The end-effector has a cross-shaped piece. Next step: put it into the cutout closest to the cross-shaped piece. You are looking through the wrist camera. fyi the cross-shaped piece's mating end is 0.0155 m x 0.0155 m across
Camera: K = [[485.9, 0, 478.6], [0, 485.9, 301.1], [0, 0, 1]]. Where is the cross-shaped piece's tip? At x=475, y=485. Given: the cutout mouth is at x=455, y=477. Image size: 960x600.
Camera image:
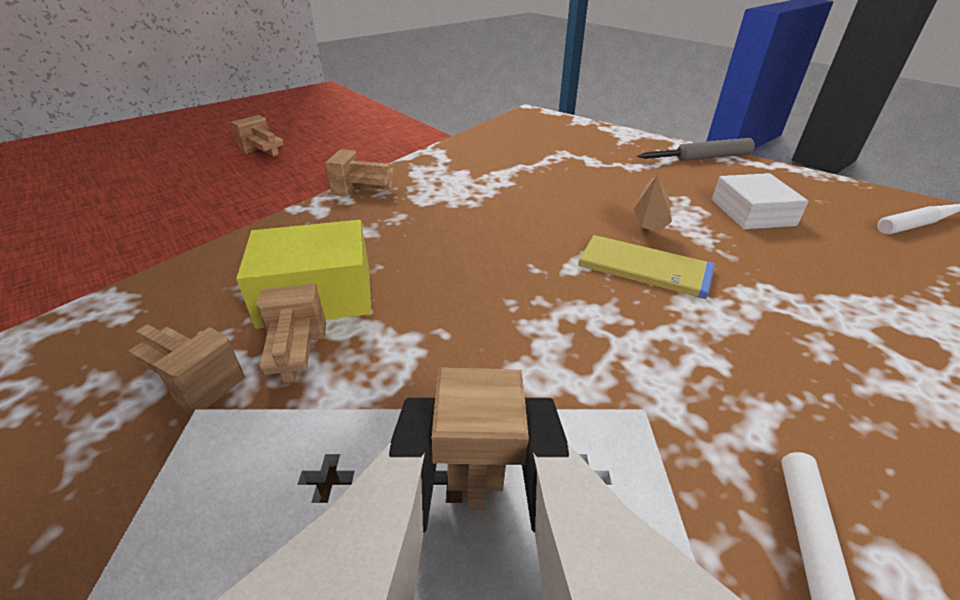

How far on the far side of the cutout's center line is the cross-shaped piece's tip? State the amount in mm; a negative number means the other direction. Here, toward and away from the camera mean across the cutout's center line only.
-3.0

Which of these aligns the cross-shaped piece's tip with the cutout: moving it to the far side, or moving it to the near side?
far side

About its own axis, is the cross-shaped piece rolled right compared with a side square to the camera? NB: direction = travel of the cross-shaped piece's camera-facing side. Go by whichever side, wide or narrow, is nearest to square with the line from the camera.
yes

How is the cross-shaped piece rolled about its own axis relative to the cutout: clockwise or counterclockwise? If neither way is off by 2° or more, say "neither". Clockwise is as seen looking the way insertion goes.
neither

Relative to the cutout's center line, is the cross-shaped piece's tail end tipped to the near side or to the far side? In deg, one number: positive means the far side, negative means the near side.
1
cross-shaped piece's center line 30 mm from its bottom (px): x=479, y=417
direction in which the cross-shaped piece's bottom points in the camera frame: [-0.03, 0.79, 0.61]
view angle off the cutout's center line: 32°
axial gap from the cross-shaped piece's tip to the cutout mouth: 0.4 mm
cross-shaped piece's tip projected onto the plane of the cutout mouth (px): x=475, y=486
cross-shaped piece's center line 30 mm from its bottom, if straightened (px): x=475, y=419
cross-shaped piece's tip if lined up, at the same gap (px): x=455, y=476
